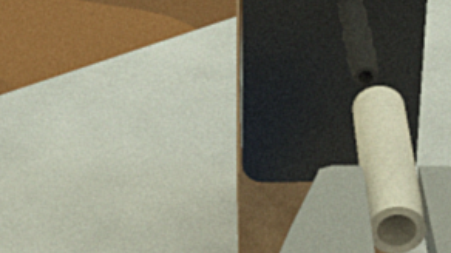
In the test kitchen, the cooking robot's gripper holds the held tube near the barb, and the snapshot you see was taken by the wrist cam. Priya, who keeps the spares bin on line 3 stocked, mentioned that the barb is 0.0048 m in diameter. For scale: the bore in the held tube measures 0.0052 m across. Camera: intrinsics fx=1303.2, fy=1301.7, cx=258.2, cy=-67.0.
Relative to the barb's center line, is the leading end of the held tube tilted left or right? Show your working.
Leading end at (378, 106)
20 mm back along its center line: (390, 187)
If it were straight, that would be at (394, 184)
The difference has a component of 5.0 px left
At about 7.28 px/mm, that's 5.0 / 7.28 = 0.7 mm
Its back end leans asin(0.7 / 20) = 2° that way, so its leading end points right
So: Right

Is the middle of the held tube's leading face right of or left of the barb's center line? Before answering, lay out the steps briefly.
Leading end at (378, 106), barb at (365, 77)
Gap along the axis ≈ 6.5 mm
Pushed straight on, it lands at (373, 84)
Its miss has a component of 6.0 px right
Scale that way ≈ 6.43 px/mm
Offset = 6.0 / 6.43 = 0.9 mm
So: Right

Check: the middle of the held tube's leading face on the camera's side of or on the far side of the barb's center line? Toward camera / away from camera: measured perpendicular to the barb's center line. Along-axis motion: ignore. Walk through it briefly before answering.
Leading end at (378, 106), barb at (365, 77)
Gap along the axis ≈ 6.5 mm
Pushed straight on, it lands at (373, 84)
Its miss has a component of 8.9 px away from the camera
Scale that way ≈ 5.52 px/mm
Offset = 8.9 / 5.52 = 1.6 mm
So: Far side
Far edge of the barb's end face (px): (368, 87)
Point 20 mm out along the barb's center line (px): (380, 149)
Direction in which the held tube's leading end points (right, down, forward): [0.00, -0.43, 0.90]
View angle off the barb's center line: 31°
